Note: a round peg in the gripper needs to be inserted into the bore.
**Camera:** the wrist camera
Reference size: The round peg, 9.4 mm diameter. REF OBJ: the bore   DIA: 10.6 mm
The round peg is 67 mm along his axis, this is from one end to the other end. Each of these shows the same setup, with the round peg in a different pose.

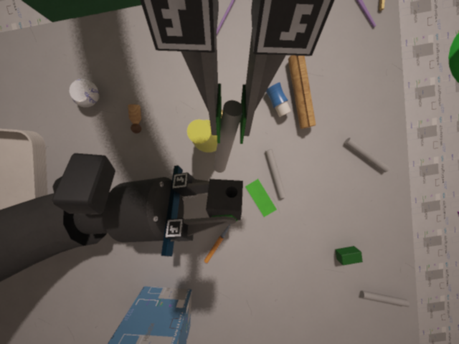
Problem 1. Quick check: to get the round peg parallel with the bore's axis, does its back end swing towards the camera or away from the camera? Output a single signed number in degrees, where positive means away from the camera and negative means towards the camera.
4
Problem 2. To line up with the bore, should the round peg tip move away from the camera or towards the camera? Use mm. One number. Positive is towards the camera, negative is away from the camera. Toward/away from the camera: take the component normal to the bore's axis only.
11.7

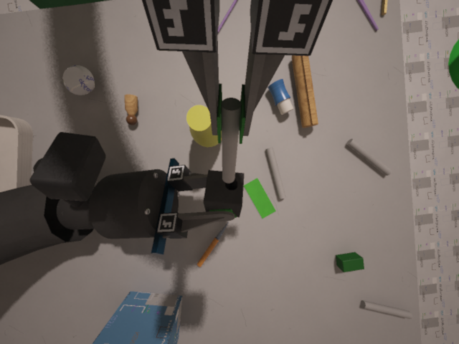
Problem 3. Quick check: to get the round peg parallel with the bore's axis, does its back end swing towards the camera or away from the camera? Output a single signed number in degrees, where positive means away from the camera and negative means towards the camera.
-4
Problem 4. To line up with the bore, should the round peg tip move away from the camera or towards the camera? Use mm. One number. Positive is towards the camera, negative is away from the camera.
0.1

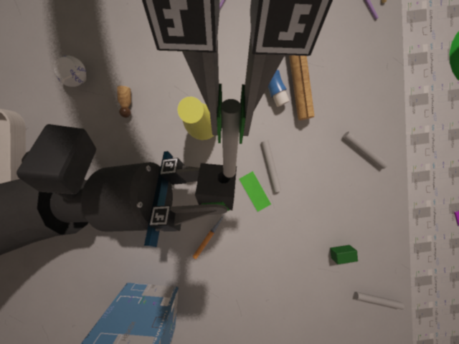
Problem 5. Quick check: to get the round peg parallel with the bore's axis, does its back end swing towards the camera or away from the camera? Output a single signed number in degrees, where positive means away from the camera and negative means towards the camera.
0
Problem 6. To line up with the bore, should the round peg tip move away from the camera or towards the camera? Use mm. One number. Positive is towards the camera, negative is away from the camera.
1.3

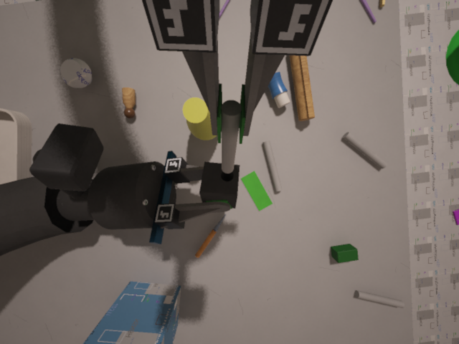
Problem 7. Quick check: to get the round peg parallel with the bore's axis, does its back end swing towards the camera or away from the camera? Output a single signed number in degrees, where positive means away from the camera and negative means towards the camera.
4
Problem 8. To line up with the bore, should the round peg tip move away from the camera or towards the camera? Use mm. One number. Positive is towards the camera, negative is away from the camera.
1.4

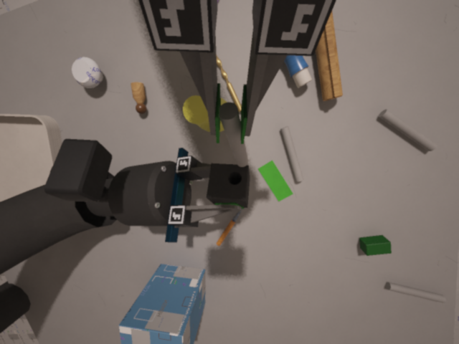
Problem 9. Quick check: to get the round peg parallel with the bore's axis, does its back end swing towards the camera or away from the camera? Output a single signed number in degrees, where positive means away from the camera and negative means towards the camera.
2
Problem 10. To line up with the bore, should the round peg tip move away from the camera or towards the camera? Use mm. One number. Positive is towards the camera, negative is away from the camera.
11.3

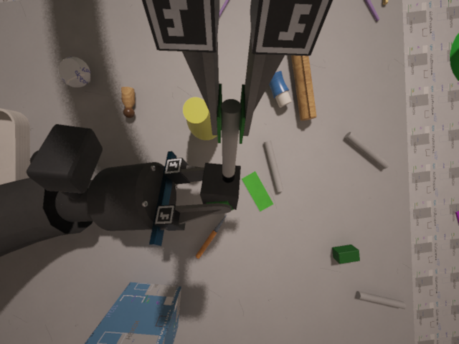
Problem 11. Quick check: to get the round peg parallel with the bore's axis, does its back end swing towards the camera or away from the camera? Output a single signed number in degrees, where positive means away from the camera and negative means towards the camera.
0
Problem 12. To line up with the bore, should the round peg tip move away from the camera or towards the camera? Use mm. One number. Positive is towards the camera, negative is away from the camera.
0.0

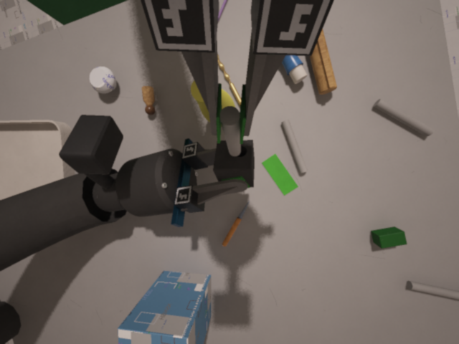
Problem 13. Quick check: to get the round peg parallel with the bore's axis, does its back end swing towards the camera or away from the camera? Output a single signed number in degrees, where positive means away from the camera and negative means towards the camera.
21

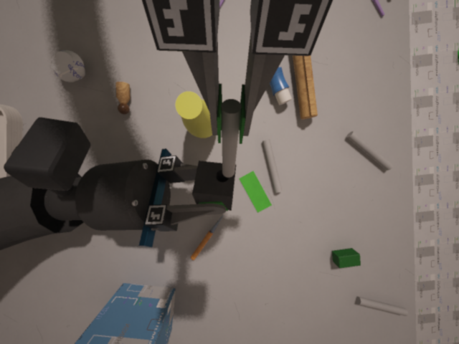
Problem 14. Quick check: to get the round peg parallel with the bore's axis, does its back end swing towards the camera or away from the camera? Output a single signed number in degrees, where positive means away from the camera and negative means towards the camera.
0
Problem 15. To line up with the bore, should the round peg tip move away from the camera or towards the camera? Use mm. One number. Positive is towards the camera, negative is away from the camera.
2.8
